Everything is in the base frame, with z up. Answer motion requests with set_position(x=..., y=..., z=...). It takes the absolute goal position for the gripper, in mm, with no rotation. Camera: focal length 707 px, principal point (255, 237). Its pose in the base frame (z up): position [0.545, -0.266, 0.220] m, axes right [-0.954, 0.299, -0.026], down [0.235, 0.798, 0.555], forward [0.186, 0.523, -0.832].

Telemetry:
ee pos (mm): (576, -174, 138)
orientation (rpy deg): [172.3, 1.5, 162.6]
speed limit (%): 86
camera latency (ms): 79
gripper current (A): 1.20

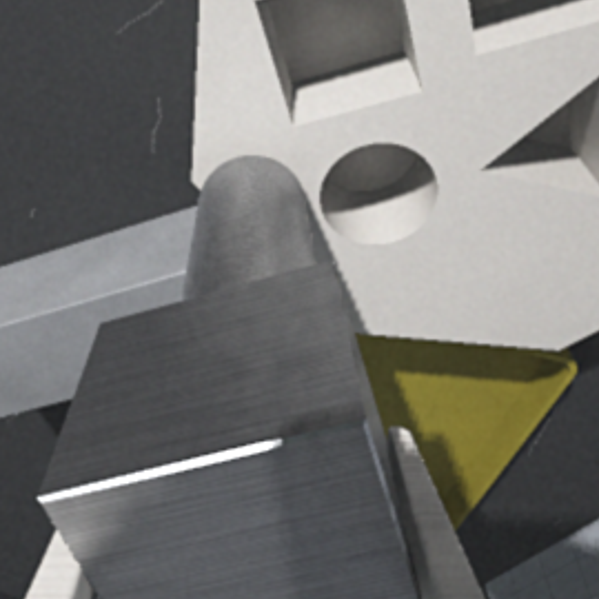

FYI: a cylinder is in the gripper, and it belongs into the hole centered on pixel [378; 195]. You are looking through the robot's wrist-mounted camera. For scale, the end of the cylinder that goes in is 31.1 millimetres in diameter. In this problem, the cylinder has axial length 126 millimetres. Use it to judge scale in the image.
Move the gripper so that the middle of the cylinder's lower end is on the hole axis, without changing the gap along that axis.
set_position(x=540, y=-164, z=138)

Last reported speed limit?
86%
